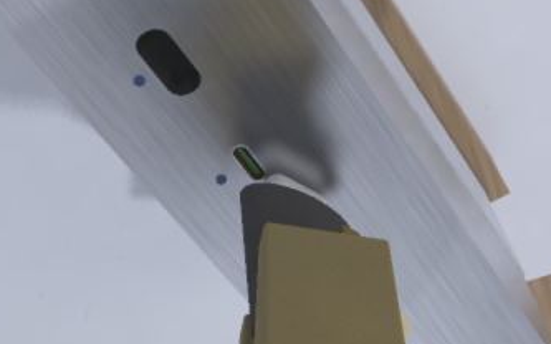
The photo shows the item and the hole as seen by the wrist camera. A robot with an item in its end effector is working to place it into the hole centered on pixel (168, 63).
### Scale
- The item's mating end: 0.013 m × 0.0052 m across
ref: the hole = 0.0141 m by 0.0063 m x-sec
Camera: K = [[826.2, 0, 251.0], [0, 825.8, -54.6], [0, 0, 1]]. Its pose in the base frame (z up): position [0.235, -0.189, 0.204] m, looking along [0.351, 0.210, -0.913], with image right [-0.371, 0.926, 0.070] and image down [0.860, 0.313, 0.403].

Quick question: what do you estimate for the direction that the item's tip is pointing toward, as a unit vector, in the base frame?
[0.00, 0.00, -1.00]
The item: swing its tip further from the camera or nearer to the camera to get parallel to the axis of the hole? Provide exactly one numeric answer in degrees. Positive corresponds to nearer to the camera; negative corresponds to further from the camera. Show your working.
If it were straight, the item would be seen about 41° from end-on
It's seen about 41° from end-on
Its tail end leans 41 - 41 = 0°
Final answer: 0
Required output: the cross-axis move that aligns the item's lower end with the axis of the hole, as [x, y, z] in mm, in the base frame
[-17.9, -30.2, 0.0]
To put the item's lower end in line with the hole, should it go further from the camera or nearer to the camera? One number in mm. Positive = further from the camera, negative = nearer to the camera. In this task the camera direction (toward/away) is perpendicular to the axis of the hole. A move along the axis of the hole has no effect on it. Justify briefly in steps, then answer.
Tip at [293, 194], hole at [168, 63]
Gap along the axis ≈ 1.4 mm
Pushed straight in, it lands at [293, 189]
Its miss has a component of 137.1 px further from the camera
Scale that way ≈ 4.72 px/mm
Offset = 137.1 / 4.72 = 29.0 mm
Final answer: -29.0
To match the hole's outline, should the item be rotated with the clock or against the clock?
with
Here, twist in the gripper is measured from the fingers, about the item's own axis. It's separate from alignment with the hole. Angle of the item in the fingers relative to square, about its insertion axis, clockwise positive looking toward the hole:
+27°
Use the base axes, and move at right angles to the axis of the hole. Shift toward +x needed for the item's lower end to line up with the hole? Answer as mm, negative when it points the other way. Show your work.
Move to the right ≈ -19.7 mm, along [-0.43, 0.90, 0.00]
Move further from the camera ≈ -29.0 mm, along [0.90, 0.43, 0.00]
x: -19.7 × -0.43 + -29.0 × 0.9 = -17.6 mm
Final answer: -17.6
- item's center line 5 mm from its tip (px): [297, 213]
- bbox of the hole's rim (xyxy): [135, 29, 201, 95]
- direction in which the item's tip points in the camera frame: [-0.07, -0.40, 0.91]
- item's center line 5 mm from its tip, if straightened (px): [297, 213]
